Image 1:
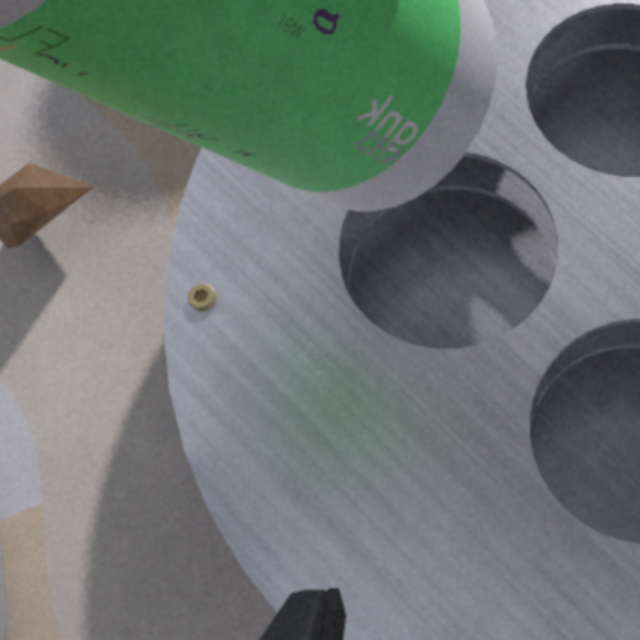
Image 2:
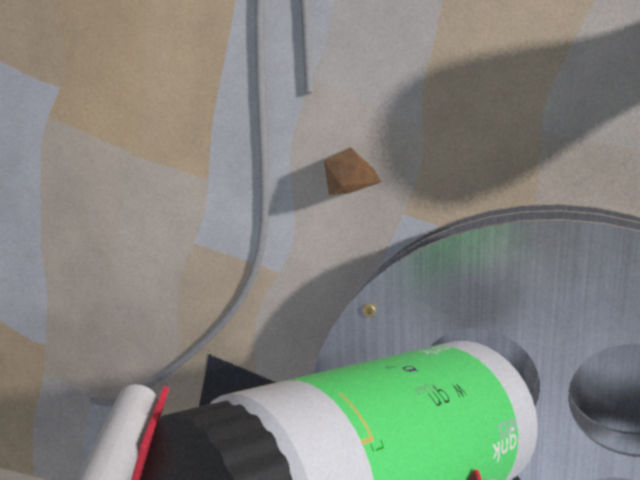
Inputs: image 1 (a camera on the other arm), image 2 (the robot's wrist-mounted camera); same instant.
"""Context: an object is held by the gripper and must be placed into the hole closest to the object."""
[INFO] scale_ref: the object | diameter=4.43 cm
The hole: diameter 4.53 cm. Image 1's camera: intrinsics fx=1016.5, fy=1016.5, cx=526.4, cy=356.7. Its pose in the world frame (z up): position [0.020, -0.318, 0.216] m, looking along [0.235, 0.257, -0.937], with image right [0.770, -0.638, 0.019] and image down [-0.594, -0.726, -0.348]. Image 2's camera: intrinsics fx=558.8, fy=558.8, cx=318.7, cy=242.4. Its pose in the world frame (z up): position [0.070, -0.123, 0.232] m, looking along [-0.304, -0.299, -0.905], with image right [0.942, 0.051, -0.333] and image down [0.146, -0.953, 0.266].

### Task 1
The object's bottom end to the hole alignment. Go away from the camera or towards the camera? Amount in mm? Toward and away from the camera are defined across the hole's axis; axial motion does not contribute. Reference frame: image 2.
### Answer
12.6 mm away
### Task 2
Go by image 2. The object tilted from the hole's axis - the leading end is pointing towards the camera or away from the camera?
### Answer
Away
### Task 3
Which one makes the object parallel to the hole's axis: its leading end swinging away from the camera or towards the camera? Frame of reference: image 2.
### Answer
Towards
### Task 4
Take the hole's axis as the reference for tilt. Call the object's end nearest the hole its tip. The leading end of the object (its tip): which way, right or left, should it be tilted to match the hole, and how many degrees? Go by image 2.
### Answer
Left, 28°
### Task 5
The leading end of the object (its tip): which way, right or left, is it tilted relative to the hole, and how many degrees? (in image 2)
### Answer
Right, 28°
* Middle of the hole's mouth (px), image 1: (448, 246)
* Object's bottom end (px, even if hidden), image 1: (389, 88)
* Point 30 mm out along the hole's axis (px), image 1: (439, 170)
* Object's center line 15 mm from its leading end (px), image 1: (335, 53)
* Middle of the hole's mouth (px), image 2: (477, 381)
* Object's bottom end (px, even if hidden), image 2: (472, 409)
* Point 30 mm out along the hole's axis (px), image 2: (471, 425)
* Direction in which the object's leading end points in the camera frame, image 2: [0.72, -0.01, 0.69]
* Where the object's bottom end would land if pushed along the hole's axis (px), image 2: (481, 353)
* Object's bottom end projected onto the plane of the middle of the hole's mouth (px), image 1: (410, 204)
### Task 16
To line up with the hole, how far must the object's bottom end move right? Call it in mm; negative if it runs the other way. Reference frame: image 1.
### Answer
6.5
